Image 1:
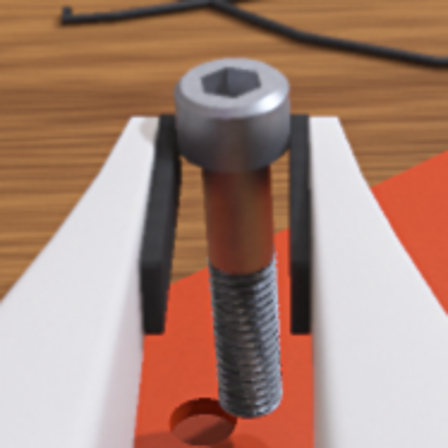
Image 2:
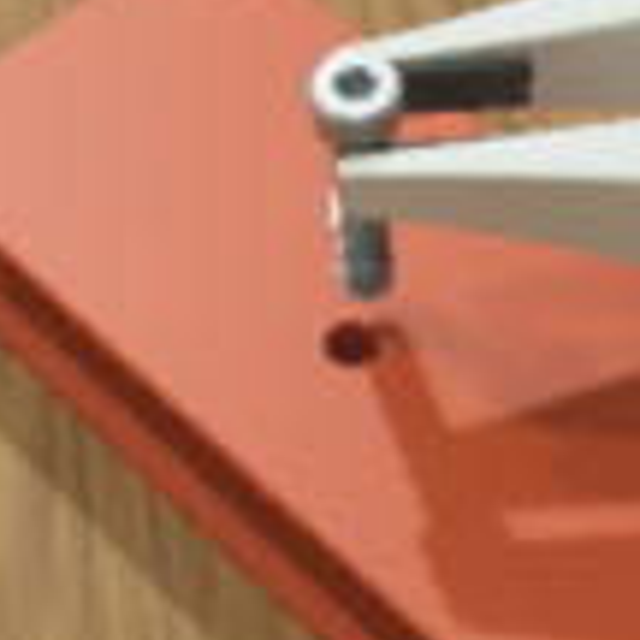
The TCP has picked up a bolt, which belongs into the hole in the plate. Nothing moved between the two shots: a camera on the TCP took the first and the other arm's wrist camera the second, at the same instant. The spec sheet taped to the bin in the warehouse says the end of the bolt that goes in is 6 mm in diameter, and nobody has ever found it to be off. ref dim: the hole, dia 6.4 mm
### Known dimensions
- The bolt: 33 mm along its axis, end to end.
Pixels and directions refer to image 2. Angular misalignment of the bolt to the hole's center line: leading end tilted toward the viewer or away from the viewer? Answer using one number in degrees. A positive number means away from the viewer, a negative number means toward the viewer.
2

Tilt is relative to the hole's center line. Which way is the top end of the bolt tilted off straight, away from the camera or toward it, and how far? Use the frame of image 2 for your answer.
Toward the camera, 2 degrees

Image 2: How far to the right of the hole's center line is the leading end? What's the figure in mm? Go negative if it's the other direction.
2

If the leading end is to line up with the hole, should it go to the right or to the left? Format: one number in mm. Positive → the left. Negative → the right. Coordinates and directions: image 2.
2

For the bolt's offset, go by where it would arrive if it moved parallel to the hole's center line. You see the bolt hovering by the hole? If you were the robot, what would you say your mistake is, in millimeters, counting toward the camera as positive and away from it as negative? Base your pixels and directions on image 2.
-5 mm

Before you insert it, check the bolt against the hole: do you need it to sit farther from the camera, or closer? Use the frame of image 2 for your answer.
Closer
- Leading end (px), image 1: (250, 398)
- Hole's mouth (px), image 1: (203, 421)
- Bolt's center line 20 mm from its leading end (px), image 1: (239, 217)
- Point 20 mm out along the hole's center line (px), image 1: (196, 251)
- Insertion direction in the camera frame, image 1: [0.00, 0.87, 0.49]
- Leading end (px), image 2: (366, 280)
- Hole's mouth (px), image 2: (351, 343)
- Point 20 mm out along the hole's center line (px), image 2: (347, 225)
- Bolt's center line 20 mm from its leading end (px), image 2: (360, 165)
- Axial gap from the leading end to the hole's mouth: 5 mm
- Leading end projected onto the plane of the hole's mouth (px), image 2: (367, 308)
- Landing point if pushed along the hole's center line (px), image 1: (251, 437)
